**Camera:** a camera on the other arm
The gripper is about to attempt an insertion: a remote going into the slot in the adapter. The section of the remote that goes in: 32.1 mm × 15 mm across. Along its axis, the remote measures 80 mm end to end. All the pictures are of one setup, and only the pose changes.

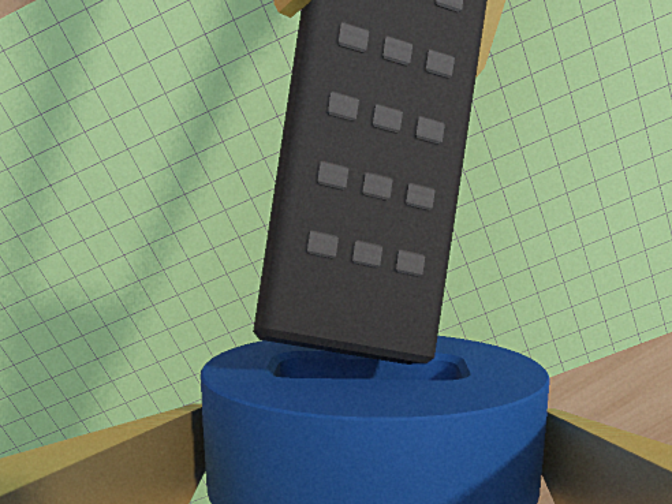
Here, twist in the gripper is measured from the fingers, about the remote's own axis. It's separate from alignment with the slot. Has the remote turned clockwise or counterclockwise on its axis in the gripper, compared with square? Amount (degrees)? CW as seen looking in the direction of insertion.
Clockwise, 16 degrees

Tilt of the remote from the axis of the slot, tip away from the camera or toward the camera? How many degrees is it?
Toward, 17 degrees

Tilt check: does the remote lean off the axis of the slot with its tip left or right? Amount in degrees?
Left, 8 degrees

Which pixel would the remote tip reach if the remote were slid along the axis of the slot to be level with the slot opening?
(342, 375)

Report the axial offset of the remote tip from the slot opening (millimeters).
5 mm

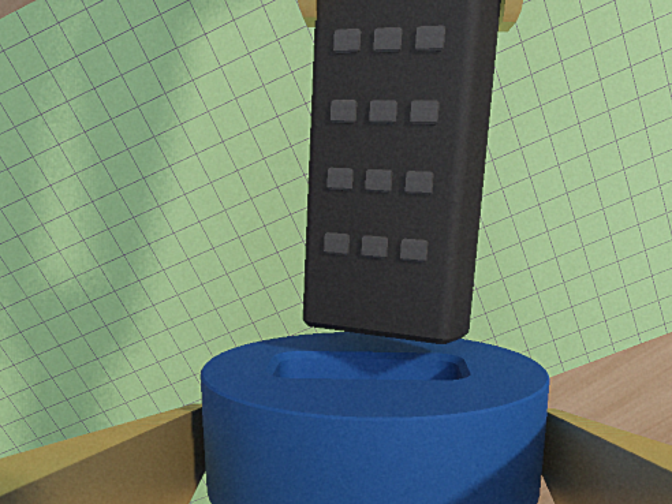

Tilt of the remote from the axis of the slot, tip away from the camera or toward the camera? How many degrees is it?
Toward, 3 degrees

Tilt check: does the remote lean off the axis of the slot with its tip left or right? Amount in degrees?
Left, 3 degrees

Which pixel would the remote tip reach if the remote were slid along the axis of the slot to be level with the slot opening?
(384, 357)

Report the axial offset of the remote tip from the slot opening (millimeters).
5 mm
